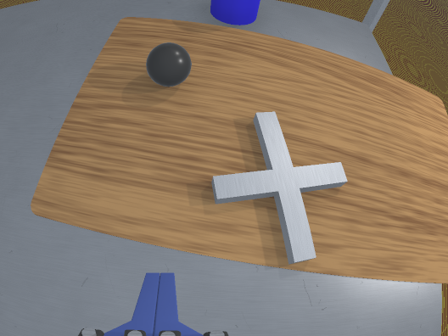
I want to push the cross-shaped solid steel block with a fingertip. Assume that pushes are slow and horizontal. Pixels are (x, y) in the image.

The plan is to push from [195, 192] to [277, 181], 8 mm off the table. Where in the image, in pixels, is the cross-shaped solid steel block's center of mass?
[283, 181]

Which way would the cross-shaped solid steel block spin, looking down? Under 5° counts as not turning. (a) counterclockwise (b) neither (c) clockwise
b
